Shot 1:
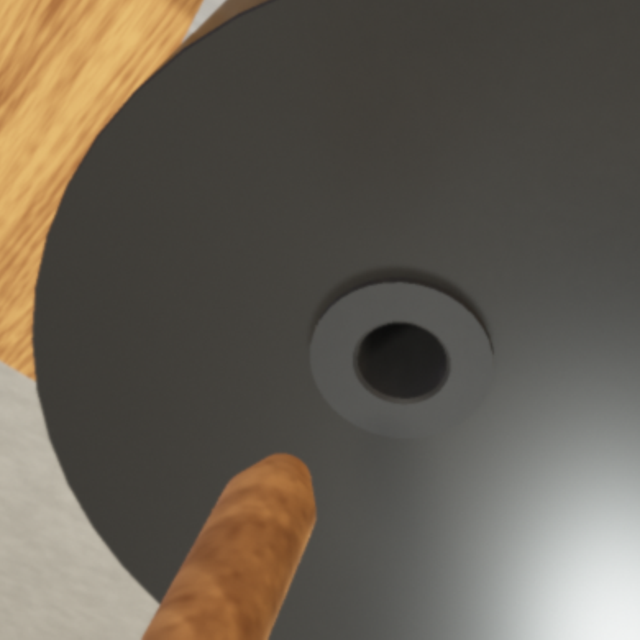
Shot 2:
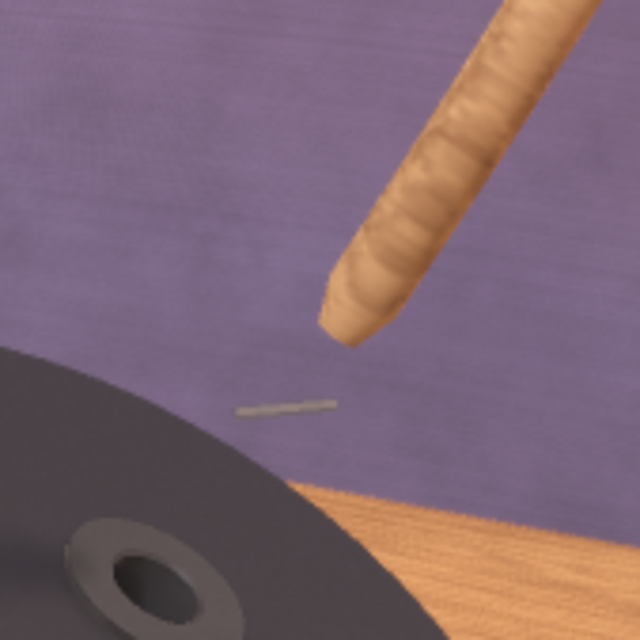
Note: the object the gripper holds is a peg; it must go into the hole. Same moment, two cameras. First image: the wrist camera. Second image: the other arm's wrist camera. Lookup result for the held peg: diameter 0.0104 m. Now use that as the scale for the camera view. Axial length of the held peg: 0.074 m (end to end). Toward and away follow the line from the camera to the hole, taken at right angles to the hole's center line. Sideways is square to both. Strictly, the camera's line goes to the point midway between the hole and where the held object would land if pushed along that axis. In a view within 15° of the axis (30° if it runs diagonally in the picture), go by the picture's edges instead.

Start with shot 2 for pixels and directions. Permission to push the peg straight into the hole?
Not yet. Swing the peg's tail end 5 degrees nearer to the camera, pivoting on its leading end. Move the peg 1.9 mm to the left and 12.9 mm nearer to the camera. Then guide it straight in.
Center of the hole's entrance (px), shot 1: (401, 363)
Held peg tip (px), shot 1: (284, 476)
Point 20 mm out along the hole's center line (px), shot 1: (383, 444)
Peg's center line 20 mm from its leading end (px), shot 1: (229, 591)
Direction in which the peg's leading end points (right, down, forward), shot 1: [0.07, -0.37, 0.93]
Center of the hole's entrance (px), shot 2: (158, 586)
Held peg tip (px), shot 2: (337, 333)
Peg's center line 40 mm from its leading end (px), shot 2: (503, 80)
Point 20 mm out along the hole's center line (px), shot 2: (229, 476)
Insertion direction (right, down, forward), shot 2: [-0.41, 0.76, 0.50]
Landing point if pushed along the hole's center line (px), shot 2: (195, 554)
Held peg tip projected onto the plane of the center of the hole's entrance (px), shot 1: (342, 303)
